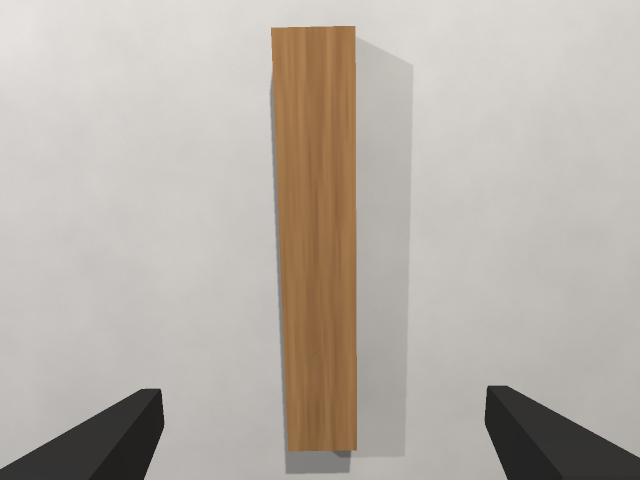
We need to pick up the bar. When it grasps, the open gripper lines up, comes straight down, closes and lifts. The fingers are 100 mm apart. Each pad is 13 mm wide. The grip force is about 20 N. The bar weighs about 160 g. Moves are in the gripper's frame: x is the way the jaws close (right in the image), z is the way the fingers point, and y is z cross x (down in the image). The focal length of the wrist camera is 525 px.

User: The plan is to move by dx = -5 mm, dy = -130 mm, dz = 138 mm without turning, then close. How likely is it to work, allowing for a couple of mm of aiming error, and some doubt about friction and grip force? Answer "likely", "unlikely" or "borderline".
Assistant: likely

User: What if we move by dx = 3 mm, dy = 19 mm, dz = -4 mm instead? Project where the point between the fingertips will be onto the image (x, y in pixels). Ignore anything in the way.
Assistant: [334, 468]

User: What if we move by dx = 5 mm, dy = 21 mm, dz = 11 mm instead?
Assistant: [339, 443]
